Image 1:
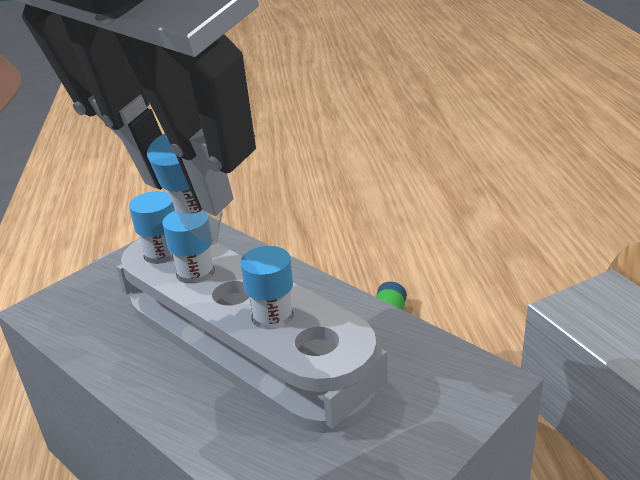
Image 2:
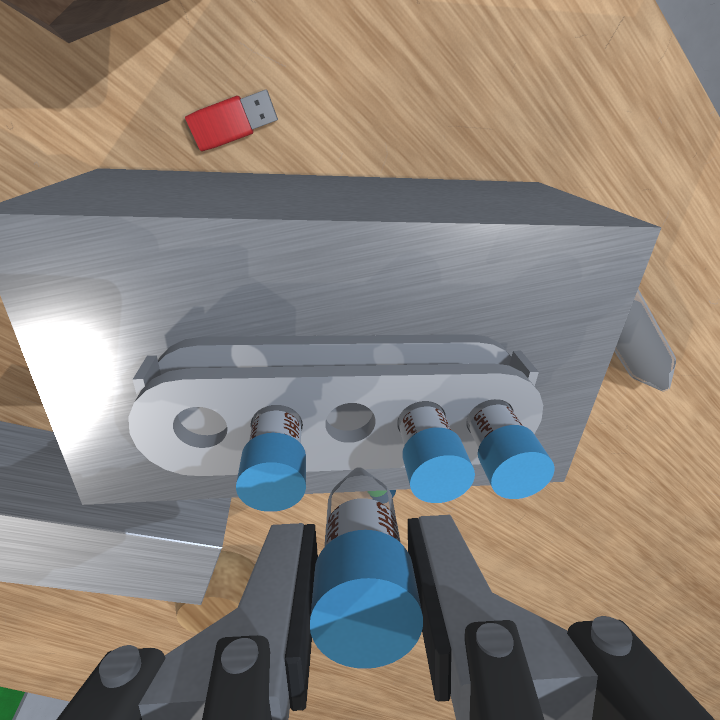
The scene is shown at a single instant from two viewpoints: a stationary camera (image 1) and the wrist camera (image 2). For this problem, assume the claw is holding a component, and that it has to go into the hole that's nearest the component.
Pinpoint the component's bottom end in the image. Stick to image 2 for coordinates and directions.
(358, 473)
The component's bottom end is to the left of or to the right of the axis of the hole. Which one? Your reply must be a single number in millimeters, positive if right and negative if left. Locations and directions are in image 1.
-4.2
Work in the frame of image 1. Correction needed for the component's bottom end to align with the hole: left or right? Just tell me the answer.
right
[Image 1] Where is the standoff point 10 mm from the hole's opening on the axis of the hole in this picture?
(228, 272)
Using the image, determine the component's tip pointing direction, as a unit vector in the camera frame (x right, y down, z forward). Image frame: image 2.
[-0.03, -0.28, 0.96]
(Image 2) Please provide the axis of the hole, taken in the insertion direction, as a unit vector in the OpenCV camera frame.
[-0.10, -0.51, 0.86]
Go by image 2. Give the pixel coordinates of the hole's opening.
(350, 423)
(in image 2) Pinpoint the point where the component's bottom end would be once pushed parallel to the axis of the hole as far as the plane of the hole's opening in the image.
(349, 409)
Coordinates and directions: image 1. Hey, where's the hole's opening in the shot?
(232, 293)
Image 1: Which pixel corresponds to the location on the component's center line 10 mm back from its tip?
(204, 222)
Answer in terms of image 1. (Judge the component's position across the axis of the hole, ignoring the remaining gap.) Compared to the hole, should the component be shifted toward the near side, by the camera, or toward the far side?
Toward the far side, 3.4 mm.
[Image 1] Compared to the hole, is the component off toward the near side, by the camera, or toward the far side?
Toward the near side, 3.4 mm.
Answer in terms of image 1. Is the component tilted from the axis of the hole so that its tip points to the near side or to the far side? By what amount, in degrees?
12 deg to the far side
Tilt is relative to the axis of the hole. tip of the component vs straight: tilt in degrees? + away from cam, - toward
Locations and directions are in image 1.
+12°
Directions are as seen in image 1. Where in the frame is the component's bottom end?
(212, 241)
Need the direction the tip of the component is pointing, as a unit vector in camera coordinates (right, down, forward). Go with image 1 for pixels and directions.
[0.17, 0.67, 0.72]
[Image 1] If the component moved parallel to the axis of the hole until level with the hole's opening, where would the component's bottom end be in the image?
(222, 299)
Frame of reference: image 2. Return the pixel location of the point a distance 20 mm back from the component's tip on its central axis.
(361, 522)
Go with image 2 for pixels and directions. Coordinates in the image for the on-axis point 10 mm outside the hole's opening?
(353, 444)
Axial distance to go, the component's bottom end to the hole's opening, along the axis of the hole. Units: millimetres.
27.3 mm
